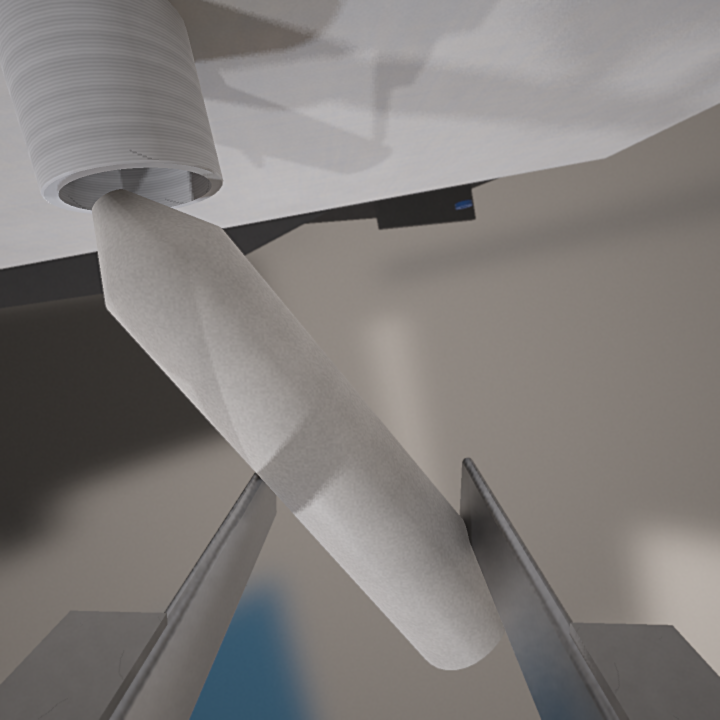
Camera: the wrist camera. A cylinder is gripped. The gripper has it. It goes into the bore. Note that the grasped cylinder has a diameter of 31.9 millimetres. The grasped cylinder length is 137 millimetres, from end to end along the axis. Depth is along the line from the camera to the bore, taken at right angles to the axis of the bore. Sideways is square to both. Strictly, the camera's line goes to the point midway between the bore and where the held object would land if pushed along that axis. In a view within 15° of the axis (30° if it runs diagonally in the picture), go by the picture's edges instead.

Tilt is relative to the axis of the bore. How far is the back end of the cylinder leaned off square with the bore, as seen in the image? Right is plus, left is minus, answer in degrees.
25°
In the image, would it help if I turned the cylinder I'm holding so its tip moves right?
Yes
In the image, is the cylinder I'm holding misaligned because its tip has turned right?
No
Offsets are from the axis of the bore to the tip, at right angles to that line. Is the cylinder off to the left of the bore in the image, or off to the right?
It's off to the left.
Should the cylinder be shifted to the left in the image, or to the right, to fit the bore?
It should be shifted to the right.
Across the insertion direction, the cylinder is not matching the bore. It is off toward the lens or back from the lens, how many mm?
Toward the lens, 1.5 mm.
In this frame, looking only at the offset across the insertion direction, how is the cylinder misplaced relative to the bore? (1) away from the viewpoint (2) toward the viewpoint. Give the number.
2
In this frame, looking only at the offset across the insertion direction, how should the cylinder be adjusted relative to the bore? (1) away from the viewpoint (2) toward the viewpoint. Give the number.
1
